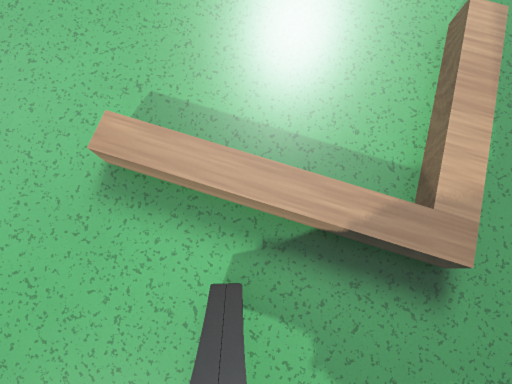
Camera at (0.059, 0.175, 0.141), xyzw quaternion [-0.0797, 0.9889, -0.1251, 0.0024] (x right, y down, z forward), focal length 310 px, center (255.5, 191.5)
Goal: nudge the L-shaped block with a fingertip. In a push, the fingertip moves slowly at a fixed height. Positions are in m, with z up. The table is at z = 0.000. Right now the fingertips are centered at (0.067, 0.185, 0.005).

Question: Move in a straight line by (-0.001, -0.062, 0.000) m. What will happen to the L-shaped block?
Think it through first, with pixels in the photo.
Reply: The push goes from (227, 292) to (253, 155).
In the photo, it goes mostly up.
The center of mass is at (356, 155). Projected to the push's height, it's at (353, 158).
The push's line passes left of the center of mass.
Pushing up, left of the center of mass, turns it clockwise.
Answer: It slides, and turns clockwise by about 15° (seen from above).

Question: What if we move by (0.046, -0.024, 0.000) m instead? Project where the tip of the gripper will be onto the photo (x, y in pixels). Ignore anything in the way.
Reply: (134, 217)

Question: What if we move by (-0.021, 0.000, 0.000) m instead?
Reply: (276, 300)

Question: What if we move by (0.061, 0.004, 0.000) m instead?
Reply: (82, 278)
